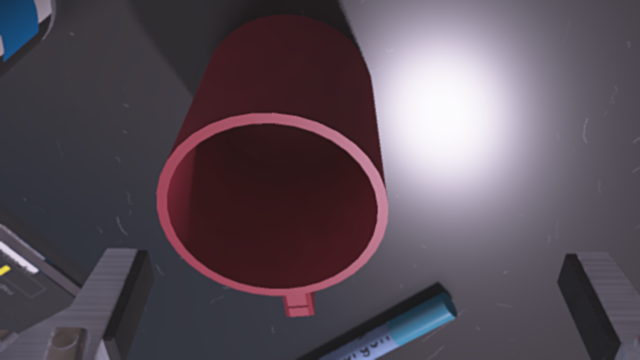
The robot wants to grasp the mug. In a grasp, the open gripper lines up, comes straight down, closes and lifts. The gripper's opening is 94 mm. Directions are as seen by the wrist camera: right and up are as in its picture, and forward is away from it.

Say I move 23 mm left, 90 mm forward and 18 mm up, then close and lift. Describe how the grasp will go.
It's held firmly, and lifts cleanly.
